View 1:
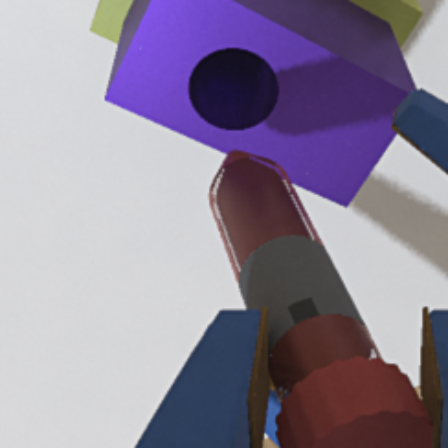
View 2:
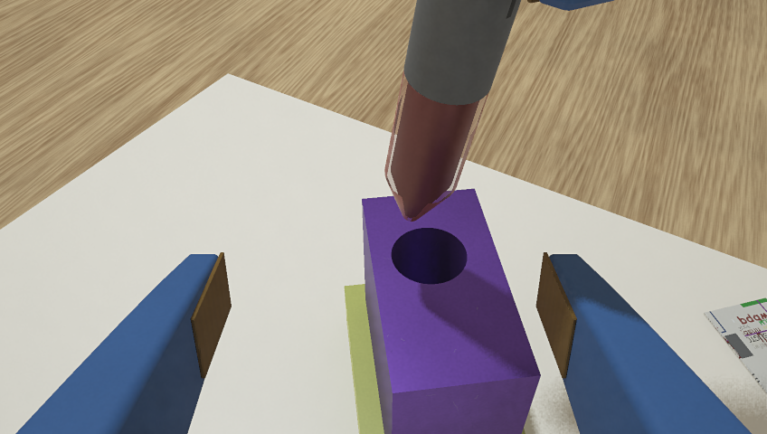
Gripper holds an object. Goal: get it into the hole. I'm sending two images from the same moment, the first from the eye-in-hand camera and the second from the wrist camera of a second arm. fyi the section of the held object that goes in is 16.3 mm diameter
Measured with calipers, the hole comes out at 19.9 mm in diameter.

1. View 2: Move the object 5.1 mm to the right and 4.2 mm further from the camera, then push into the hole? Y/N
No. Tilt the object's rear end 8° to the left and 8° further from the camera, pivoting on its tip. Then make that move, and slide it straight in.
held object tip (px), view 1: [234, 158]
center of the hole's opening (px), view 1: [233, 90]
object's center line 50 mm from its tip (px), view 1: [297, 301]
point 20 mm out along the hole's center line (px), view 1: [234, 133]
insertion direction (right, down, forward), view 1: [-0.11, -0.59, 0.80]
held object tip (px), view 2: [410, 214]
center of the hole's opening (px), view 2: [429, 254]
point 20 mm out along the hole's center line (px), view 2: [433, 198]
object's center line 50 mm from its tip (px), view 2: [457, 41]
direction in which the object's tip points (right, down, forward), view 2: [-0.13, 0.60, 0.79]
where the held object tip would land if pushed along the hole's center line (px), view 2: [408, 265]
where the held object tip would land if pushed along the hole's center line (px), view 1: [233, 117]
